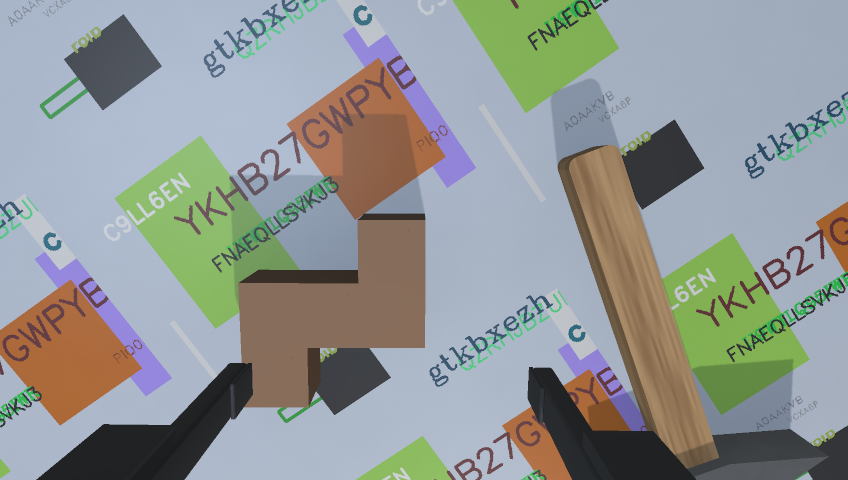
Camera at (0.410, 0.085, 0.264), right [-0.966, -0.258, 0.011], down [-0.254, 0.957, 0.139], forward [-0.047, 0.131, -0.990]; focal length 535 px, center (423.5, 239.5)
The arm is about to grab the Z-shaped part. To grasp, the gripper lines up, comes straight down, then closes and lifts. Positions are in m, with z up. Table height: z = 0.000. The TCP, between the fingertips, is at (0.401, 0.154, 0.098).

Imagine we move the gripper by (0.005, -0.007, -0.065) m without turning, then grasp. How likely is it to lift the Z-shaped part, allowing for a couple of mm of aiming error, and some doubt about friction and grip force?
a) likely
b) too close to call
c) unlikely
c

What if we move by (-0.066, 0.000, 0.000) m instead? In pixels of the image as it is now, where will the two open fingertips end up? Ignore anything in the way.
(448, 427) and (717, 430)

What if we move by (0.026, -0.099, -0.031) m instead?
(266, 68) and (517, 73)

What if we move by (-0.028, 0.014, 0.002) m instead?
(327, 442) and (599, 445)

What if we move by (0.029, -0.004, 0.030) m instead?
(113, 382) and (452, 387)
